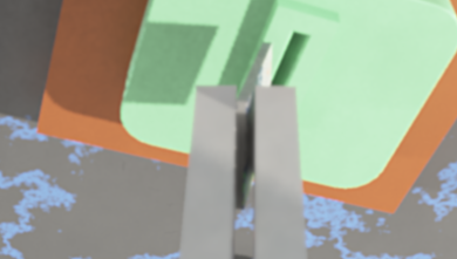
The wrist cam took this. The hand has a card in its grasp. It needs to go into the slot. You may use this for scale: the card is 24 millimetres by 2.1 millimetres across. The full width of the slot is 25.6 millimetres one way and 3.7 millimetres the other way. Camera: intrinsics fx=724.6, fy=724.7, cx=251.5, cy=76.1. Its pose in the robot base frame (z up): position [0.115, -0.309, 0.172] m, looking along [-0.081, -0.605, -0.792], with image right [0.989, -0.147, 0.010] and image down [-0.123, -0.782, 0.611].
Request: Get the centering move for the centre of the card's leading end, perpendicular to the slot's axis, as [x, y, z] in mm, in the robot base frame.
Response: [3.9, -1.7, 0.0]
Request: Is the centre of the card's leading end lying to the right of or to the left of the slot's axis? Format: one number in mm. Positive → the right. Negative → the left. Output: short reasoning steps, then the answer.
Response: Leading end at x=265, y=89, slot at x=281, y=76
Gap along the axis ≈ 6.7 mm
Pushed straight in, it lands at x=265, y=72
Its miss has a component of 16.7 px to the left
Scale that way ≈ 4.15 px/mm
Offset = 16.7 / 4.15 = 4.0 mm
So: -4.0
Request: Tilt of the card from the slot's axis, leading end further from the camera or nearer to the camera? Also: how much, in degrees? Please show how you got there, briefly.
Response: Leading end at x=265, y=89
30 mm back along its center line: x=241, y=152
If it were straight, that would be at x=269, y=183
The difference has a component of 27.4 px nearer to the camera
At about 3.62 px/mm, that's 27.4 / 3.62 = 7.6 mm
Its tail end leans asin(7.6 / 30) = 15° that way, so its leading end points further from the camera
So: 15° further
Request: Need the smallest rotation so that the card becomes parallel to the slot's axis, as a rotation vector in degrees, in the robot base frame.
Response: [15, 8, 0]
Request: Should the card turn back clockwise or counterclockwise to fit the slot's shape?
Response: clockwise
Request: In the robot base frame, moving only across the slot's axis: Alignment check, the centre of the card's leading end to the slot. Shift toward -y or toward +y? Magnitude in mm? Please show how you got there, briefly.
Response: Move to the right ≈ 4.0 mm, along [1.00, -0.08, 0.00]
Move further from the camera ≈ 1.4 mm, along [-0.08, -1.00, 0.00]
y: 4.0 × -0.08 + 1.4 × -1.0 = -1.7 mm
So: 1.7 mm -y
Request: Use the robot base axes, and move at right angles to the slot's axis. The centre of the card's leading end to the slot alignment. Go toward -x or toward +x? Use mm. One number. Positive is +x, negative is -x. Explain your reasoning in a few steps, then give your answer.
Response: Move to the right ≈ 4.0 mm, along [1.00, -0.08, 0.00]
Move further from the camera ≈ 1.4 mm, along [-0.08, -1.00, 0.00]
x: 4.0 × 1.0 + 1.4 × -0.08 = 3.9 mm
So: 3.9
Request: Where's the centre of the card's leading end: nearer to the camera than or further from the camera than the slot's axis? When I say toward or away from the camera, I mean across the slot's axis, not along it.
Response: nearer
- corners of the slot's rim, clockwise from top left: x=293, y=32, x=308, y=36, x=271, y=116, x=257, y=112
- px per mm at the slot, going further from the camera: 3.3
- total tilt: 18°
